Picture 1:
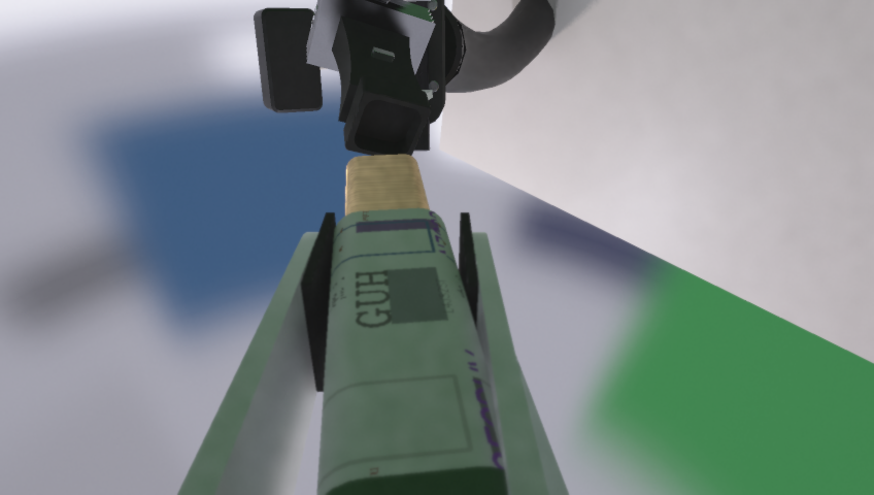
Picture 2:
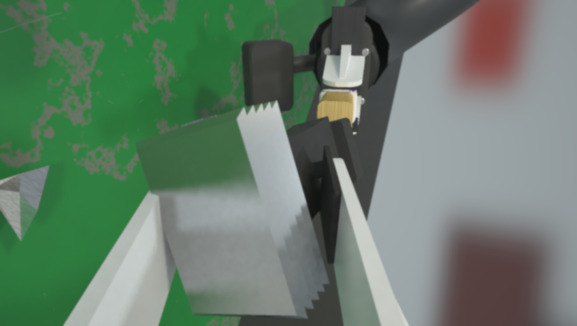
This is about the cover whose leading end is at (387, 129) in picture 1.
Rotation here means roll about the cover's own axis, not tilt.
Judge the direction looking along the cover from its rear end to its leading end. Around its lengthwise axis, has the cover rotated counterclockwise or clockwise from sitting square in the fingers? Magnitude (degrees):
18° counterclockwise
